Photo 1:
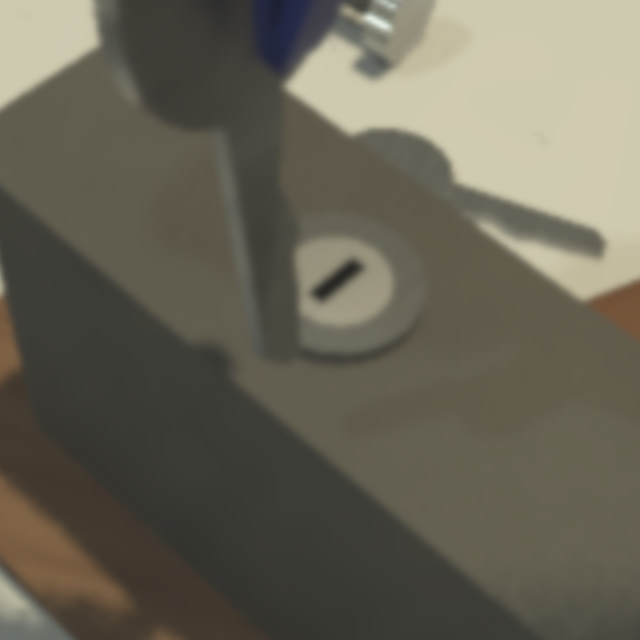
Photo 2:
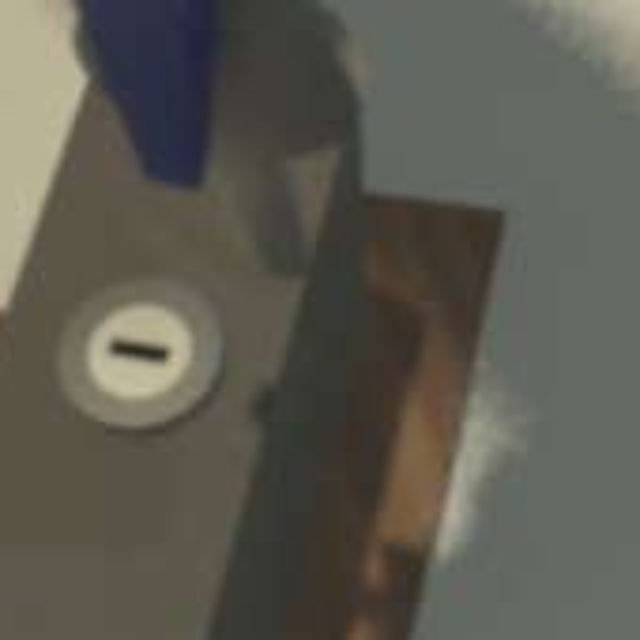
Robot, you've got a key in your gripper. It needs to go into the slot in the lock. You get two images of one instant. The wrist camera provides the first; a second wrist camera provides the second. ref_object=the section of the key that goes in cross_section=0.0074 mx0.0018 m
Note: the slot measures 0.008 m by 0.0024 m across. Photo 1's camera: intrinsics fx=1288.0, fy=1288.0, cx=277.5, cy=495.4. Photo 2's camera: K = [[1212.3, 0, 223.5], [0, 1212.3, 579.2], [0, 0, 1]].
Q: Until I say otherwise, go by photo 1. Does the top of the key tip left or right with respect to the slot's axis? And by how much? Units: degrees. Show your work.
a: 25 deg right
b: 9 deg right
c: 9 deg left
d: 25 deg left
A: Tip at x=287, y=355
30 mm back along its center line: x=250, y=119
If it were straight, that would be at x=302, y=146
The difference has a component of 55.1 px left
At about 11.64 px/mm, that's 55.1 / 11.64 = 4.7 mm
Its top leans asin(4.7 / 30) = 9° that way, so its tip points right
Answer: c

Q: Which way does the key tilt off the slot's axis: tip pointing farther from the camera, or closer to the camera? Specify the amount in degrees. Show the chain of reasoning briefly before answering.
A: If it were straight, the key would be seen about 36° from end-on
It's seen about 43° from end-on
Its top leans 43 - 36 = 7° farther from the camera, so its tip points closer to the camera
Answer: closer, 7 deg

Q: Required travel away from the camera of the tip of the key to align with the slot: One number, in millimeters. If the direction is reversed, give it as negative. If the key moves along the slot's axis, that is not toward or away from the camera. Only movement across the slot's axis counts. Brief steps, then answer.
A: Photo 1: tip at x=287, y=355, slot at x=337, y=280
Photo 2: tip at x=283, y=270, slot at x=139, y=351
Let g be the gap along the axis, d the offset away from photo 1's camera, and s the offset to the right in photo 1
s ≈ -4.7 mm
In photo 1 it looks -8.3 mm out along the axis: 0.64 g + 0.77 d + 0.02 s = -8.3
In photo 2 it looks 19.5 mm across the axis (right is positive): -1.0 d - 0.06 s = 19.5
Solving: g = 10.3 mm, d = -19.2 mm
Answer: 19.2
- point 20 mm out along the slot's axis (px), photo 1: x=351, y=159
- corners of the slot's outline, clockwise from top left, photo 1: x=306, y=293, x=352, y=256, x=367, y=267, x=321, y=304
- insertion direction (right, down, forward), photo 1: [-0.04, 0.50, 0.87]
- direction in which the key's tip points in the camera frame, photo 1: [0.11, 0.60, 0.79]
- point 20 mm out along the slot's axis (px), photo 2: x=103, y=262
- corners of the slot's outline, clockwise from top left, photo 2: x=112, y=338, x=171, y=348, x=166, y=364, x=107, y=354
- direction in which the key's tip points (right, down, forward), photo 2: [0.17, 0.14, 0.98]
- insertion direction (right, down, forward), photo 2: [0.13, 0.32, 0.94]
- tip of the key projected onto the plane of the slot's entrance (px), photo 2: x=290, y=316
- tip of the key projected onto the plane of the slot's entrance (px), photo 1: x=283, y=410

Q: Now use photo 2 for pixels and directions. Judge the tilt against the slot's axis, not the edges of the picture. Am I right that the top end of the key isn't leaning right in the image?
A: Yes

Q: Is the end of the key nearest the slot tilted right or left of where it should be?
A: right
